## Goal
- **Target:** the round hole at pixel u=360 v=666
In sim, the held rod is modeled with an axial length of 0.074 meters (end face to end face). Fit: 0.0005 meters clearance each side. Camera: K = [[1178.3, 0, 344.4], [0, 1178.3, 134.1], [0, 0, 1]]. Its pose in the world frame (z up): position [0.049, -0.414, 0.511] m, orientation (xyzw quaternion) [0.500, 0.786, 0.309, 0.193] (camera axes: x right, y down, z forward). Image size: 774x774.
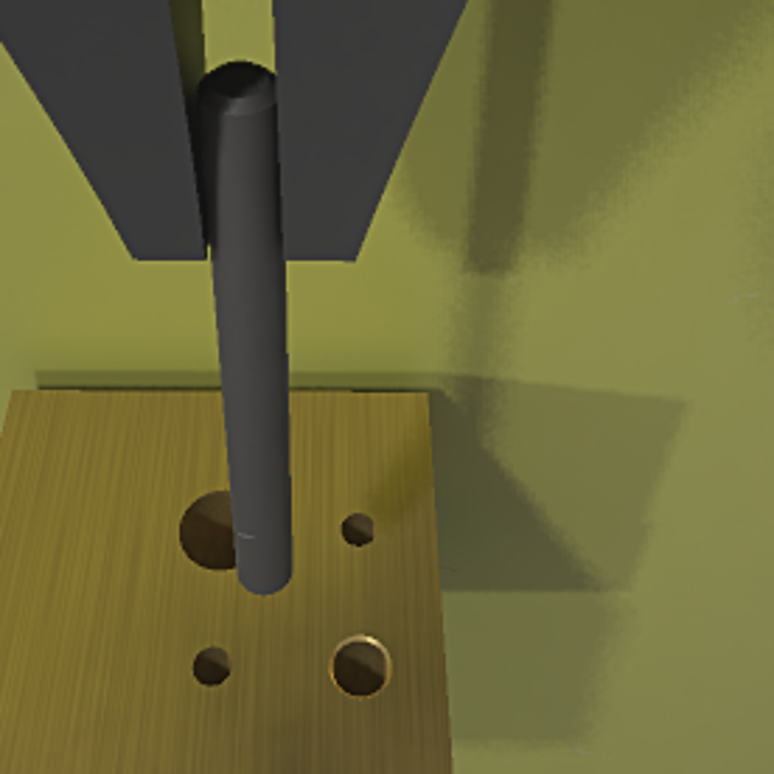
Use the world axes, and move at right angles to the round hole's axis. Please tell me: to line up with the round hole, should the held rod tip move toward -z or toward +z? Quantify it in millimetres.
2 mm -z
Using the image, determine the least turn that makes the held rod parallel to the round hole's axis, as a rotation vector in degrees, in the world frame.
[-1, 2, 0]
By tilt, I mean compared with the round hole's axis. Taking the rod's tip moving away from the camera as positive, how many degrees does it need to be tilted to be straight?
2°
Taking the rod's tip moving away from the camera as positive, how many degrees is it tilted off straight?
-2°
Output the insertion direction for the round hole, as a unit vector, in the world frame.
[0.91, 0.41, 0.00]
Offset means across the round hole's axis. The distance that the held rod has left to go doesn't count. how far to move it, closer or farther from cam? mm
farther, 1 mm
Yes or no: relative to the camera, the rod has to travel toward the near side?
No
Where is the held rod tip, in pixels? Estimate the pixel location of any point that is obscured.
(265, 572)
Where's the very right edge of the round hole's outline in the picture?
(388, 666)
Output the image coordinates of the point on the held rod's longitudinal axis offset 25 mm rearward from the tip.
(258, 450)
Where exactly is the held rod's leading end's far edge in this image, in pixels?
(265, 554)
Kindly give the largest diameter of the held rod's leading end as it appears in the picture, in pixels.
40
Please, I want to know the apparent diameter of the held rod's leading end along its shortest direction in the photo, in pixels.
37
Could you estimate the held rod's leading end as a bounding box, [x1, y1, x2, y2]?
[245, 554, 285, 591]
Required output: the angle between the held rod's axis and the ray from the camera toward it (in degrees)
29
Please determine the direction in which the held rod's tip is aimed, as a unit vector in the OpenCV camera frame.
[-0.02, 0.76, 0.65]
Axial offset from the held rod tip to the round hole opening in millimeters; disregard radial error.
30 mm
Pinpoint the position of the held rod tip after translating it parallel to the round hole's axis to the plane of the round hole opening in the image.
(271, 677)
